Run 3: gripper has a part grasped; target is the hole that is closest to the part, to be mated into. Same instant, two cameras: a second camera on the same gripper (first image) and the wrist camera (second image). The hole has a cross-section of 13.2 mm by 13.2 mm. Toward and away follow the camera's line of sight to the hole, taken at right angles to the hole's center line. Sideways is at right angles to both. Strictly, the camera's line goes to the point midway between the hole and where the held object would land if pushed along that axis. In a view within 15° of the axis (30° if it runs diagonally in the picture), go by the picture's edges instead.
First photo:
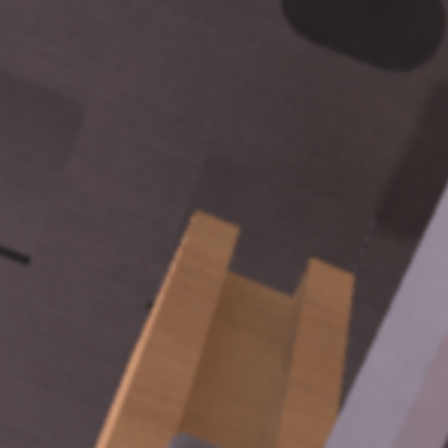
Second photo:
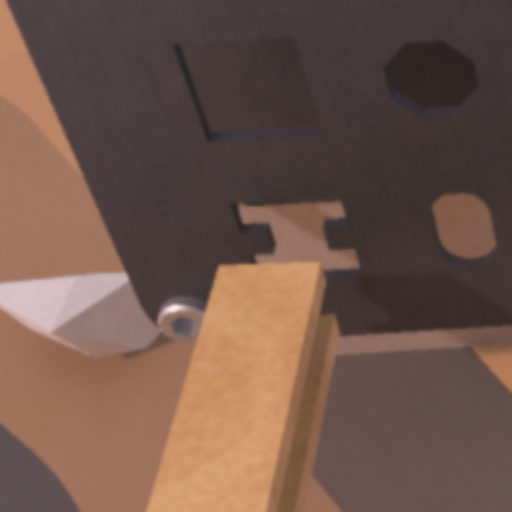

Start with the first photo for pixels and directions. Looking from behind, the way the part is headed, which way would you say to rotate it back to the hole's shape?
Counterclockwise.
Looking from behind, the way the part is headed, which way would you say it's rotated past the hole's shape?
Clockwise.
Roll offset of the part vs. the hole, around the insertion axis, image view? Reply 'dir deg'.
cw 2
